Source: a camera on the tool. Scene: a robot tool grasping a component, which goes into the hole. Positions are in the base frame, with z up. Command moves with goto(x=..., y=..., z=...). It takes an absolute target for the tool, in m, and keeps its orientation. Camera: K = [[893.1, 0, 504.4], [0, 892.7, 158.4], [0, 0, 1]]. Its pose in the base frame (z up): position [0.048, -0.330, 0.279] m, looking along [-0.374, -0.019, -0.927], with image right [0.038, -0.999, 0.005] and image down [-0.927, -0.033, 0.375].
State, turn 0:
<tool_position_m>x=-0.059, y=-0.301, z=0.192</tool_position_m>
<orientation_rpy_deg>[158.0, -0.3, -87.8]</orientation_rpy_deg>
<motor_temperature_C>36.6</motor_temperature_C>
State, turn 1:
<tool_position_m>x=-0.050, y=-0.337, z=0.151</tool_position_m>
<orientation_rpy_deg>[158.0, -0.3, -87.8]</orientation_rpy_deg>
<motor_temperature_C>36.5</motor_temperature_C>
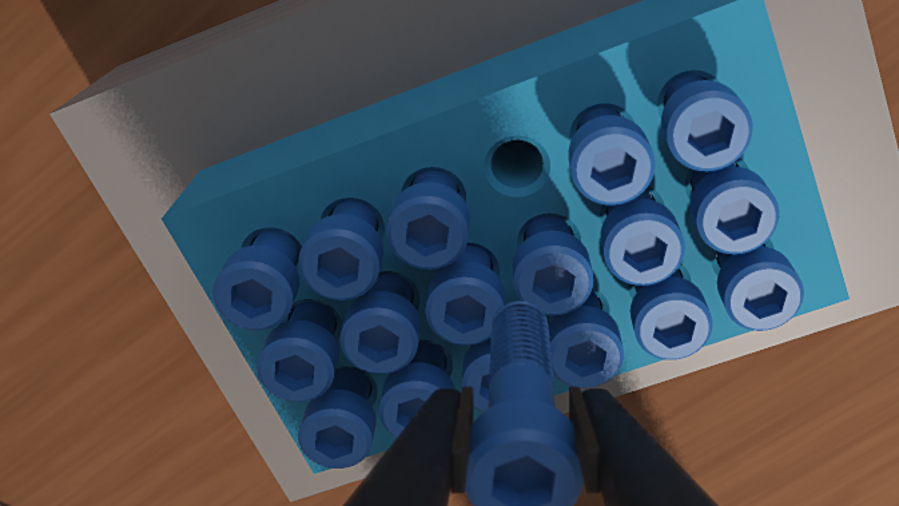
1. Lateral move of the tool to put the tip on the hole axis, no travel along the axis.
goto(x=-0.033, y=-0.337, z=0.151)
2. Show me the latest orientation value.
[158.0, -0.3, -87.8]
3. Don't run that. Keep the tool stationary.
goto(x=-0.050, y=-0.337, z=0.151)
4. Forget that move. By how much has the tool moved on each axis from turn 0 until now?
x=0.009, y=-0.036, z=-0.041
